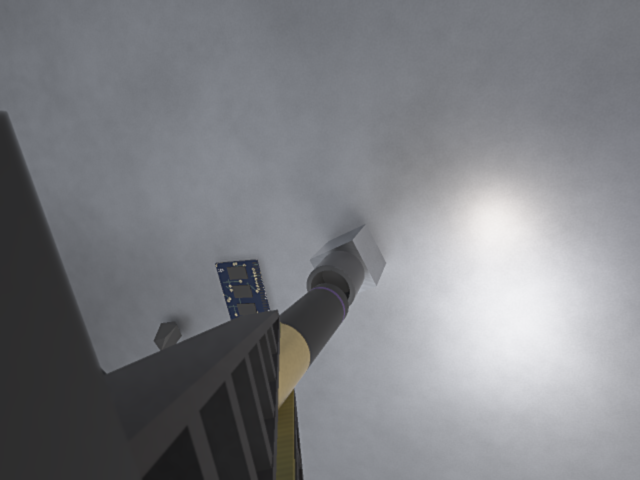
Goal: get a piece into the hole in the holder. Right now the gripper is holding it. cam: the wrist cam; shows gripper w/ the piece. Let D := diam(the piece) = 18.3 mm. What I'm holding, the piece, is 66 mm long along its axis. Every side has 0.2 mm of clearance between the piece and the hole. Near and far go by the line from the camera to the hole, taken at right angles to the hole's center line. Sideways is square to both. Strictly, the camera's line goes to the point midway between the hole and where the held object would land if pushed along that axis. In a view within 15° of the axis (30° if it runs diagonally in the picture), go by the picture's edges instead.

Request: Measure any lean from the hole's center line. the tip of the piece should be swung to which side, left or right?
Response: left
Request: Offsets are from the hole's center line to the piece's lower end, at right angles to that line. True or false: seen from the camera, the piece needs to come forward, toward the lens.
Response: False
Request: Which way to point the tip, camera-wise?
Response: Toward the camera.
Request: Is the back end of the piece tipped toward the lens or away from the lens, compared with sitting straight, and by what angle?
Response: Toward the lens, 6°
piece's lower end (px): [327, 304]
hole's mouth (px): [330, 289]
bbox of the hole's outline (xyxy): [311, 270, 349, 307]
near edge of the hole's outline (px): [340, 274]
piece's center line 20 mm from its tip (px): [310, 322]
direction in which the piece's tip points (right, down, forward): [0.35, -0.16, 0.92]
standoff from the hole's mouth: 14 mm
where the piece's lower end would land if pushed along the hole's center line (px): [337, 289]
